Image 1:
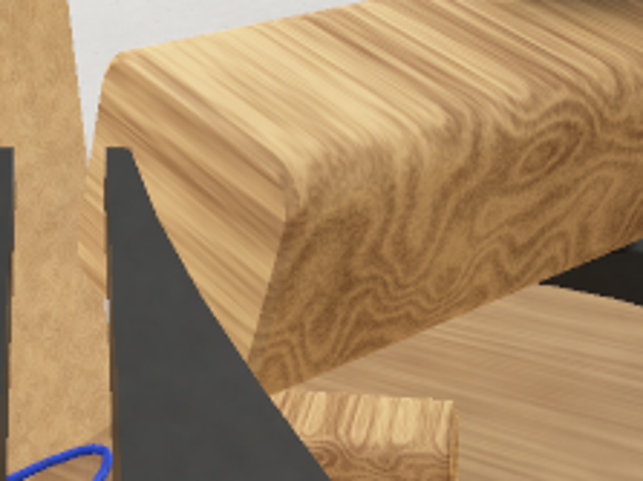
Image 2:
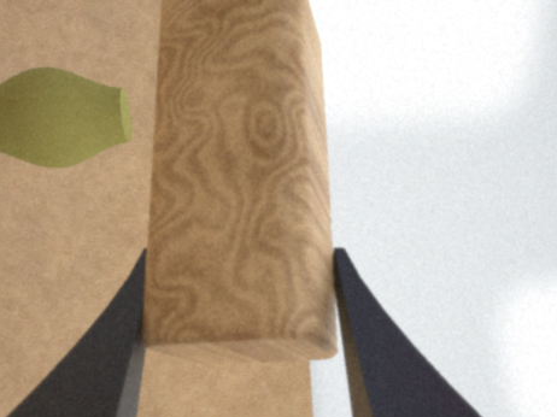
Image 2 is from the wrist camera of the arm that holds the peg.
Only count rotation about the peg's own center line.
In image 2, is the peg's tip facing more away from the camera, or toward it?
Away
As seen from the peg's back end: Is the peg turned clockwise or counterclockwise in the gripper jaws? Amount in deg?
Counterclockwise, 20°
